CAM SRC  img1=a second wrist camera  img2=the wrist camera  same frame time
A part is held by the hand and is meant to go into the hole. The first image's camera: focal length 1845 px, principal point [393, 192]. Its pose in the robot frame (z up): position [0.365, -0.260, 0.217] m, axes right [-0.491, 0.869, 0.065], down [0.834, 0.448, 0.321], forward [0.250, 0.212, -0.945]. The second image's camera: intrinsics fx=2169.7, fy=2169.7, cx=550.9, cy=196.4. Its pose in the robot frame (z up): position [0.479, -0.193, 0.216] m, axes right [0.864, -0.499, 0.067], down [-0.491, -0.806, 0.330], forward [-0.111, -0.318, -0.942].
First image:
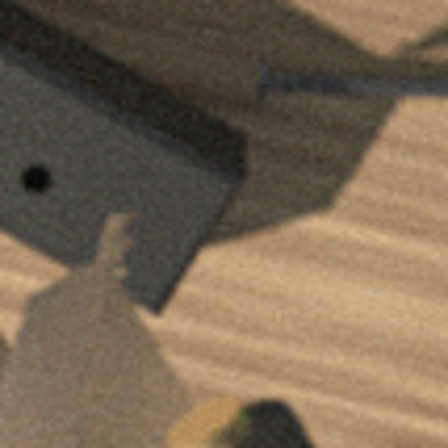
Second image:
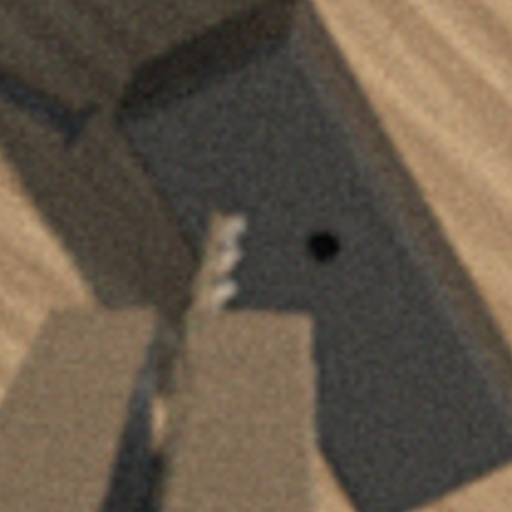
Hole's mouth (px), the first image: [36, 179]
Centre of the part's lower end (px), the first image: [121, 218]
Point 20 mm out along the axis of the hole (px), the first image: [13, 241]
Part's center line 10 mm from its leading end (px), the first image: [114, 251]
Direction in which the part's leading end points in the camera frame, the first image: [-0.06, -0.32, 0.94]
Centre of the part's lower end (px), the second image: [229, 219]
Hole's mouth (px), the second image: [323, 246]
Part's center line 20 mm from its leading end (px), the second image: [212, 301]
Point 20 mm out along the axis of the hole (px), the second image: [315, 326]
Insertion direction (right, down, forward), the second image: [-0.07, -0.33, 0.94]
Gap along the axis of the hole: 9.4 mm
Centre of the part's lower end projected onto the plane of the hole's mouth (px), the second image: [236, 185]
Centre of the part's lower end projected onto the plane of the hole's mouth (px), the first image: [128, 190]
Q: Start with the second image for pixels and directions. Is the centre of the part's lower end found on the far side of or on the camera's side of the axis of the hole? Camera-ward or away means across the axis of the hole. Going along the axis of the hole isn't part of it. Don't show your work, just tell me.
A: Camera's side
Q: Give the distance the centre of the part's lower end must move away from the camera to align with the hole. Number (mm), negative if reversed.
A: +4.9
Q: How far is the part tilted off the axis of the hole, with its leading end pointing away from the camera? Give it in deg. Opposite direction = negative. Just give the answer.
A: 0
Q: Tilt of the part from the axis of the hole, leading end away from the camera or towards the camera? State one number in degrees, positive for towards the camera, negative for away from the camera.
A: 0
